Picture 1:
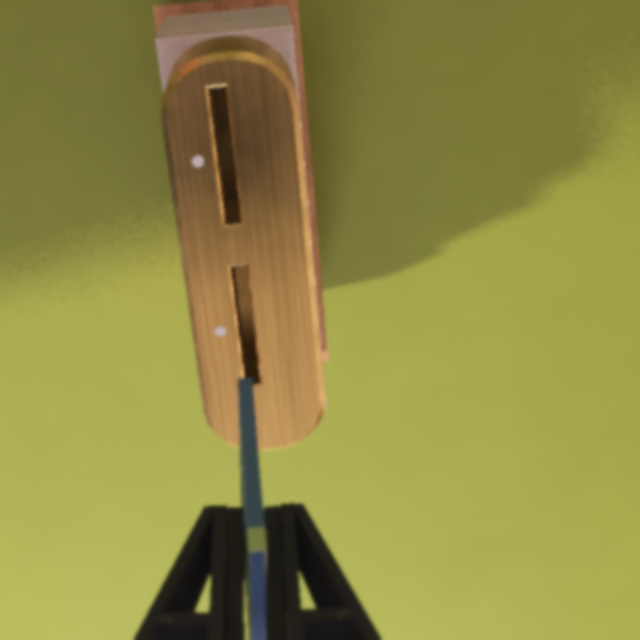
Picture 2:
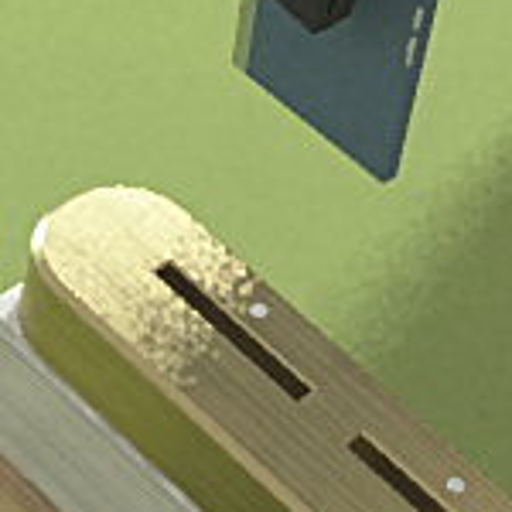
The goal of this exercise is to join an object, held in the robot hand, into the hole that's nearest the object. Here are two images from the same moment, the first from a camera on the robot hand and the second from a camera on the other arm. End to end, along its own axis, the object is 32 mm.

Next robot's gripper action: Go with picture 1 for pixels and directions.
Tilt the object's tail end 2° left and 7° closer to the camera, pivoting on its leading end. Twist it 5° counterclockwise, as seen from its tail end. Then push it straight in.
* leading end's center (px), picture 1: [246, 440]
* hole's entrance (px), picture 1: [245, 327]
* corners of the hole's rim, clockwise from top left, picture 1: [230, 267], [246, 265], [260, 385], [245, 386]
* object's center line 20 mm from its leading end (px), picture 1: [253, 544]
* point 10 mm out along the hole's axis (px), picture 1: [246, 355]
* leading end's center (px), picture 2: [311, 120]
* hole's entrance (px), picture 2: [233, 329]
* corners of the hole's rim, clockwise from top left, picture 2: [154, 270], [170, 260], [314, 388], [298, 400]
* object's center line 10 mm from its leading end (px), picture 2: [326, 46]
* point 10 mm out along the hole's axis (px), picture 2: [252, 275]
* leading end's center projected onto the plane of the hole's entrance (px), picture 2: [235, 330]
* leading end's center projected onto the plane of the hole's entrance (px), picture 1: [245, 326]
